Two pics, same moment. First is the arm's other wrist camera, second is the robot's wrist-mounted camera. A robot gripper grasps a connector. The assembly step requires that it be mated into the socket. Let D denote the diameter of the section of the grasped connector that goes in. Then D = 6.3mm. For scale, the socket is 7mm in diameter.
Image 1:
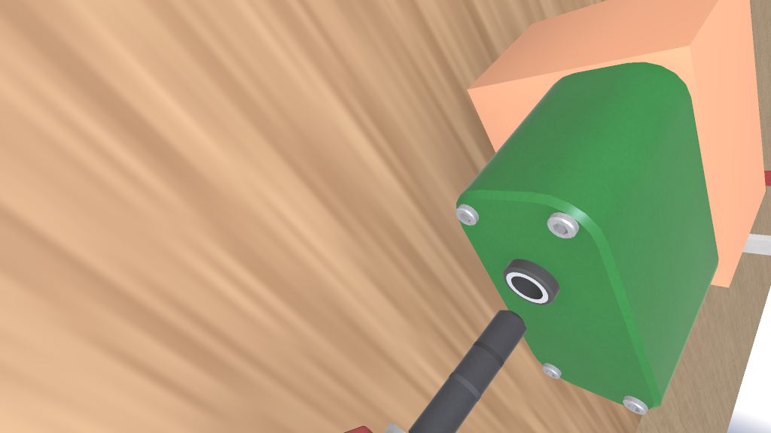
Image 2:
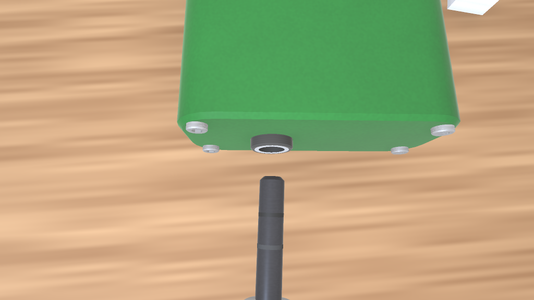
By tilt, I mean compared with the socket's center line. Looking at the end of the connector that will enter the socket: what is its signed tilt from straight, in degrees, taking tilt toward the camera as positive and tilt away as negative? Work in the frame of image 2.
1.9°
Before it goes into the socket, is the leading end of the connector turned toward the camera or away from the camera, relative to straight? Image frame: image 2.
toward
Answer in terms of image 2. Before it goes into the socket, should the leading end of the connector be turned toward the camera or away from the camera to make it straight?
away
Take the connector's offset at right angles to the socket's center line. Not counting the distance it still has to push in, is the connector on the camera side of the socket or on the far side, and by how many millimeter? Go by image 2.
On the camera side, 1.4 mm.
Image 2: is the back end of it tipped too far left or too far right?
left
